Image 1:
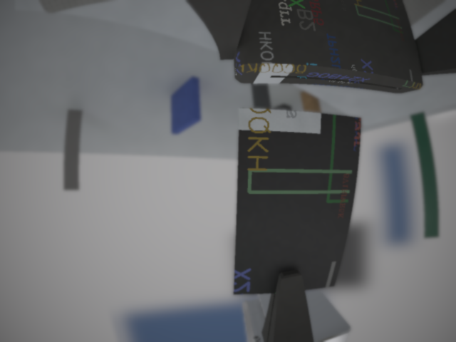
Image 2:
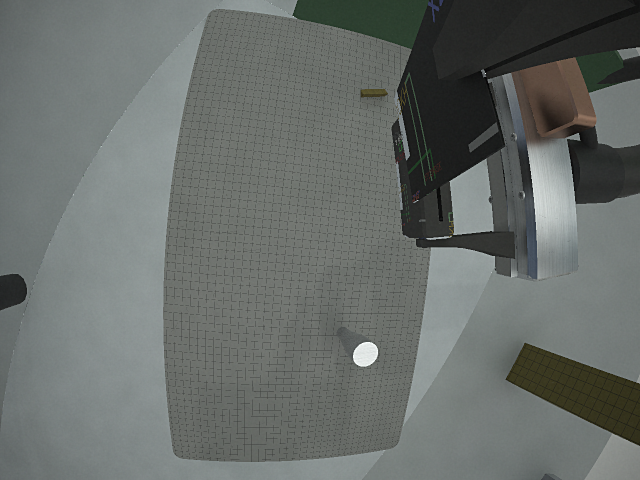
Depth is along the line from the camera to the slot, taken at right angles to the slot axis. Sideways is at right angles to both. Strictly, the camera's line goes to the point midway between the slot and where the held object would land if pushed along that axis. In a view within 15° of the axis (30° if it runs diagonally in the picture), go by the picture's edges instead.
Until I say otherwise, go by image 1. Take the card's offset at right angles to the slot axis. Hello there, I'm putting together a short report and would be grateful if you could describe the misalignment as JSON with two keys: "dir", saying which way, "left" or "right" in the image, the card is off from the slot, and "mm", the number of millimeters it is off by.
{"dir": "left", "mm": 16.7}

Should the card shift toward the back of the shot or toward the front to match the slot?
Toward the front

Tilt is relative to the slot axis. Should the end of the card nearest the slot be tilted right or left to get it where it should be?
left

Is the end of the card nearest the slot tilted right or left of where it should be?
right
